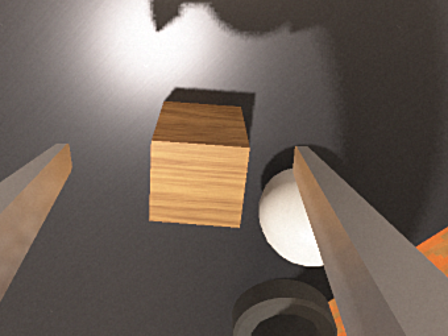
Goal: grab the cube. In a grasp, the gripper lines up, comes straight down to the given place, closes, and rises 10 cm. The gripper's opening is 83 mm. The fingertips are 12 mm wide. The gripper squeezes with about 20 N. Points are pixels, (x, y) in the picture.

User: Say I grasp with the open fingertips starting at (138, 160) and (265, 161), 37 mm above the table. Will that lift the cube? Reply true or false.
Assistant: true
